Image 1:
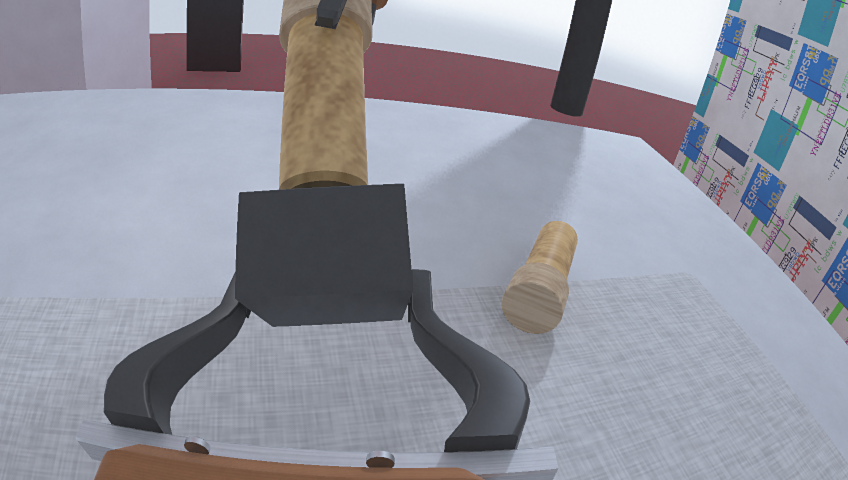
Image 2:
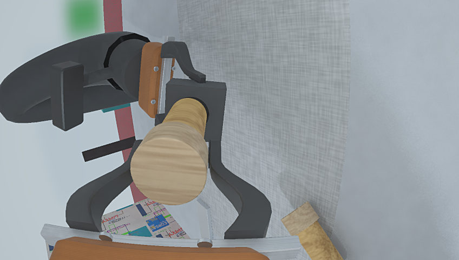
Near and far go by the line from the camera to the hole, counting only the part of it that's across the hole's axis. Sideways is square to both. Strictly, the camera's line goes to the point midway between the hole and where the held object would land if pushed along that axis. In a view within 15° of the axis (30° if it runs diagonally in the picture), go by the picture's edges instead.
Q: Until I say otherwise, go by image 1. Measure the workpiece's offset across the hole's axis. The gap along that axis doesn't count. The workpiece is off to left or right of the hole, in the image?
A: Left

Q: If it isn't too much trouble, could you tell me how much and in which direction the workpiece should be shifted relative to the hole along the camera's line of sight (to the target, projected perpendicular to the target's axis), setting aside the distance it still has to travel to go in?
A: 1.2 mm away from the camera

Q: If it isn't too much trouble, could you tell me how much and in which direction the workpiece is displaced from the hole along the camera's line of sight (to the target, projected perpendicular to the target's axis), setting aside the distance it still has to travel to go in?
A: 1.2 mm toward the camera

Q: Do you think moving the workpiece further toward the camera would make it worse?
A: Yes
